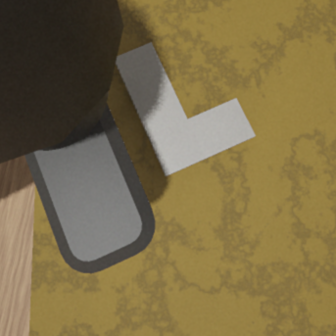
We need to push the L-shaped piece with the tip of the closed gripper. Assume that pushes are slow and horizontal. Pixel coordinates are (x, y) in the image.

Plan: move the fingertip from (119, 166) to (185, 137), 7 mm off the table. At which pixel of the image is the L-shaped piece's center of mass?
(176, 114)

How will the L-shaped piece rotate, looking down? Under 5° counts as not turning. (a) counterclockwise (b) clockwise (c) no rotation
a
